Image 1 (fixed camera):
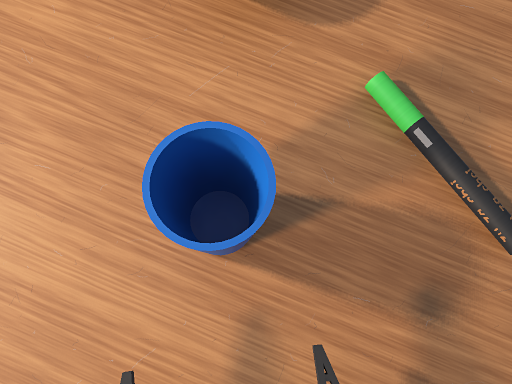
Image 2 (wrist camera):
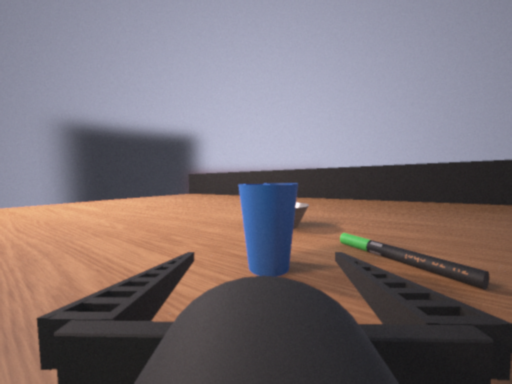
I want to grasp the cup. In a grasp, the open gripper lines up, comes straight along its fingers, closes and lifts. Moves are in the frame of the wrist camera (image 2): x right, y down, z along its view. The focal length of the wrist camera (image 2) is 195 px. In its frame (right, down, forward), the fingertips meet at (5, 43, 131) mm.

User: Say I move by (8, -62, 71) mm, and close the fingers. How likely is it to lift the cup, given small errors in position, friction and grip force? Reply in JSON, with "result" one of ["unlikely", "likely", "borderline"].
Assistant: {"result": "unlikely"}

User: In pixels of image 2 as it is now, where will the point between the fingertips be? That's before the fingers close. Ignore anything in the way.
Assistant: (268, 173)

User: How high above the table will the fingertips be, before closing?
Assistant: 102 mm
